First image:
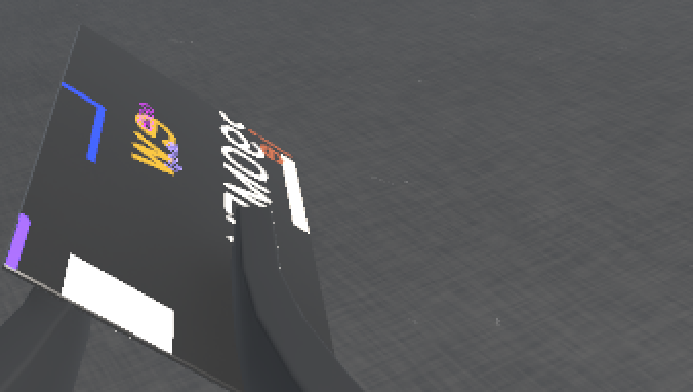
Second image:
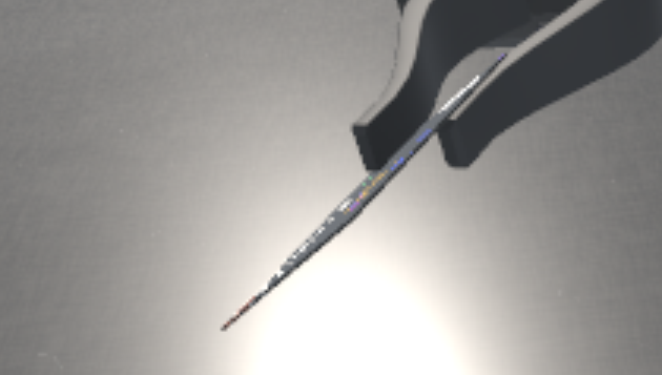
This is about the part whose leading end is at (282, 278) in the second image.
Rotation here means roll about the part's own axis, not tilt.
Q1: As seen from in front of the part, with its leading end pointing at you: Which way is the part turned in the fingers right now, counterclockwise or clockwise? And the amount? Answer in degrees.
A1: counterclockwise, 31°

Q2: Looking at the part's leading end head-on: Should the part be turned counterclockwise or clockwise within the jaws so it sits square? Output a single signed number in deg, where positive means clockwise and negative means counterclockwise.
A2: 31

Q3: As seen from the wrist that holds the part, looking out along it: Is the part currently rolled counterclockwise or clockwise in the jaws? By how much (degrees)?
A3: clockwise, 31°
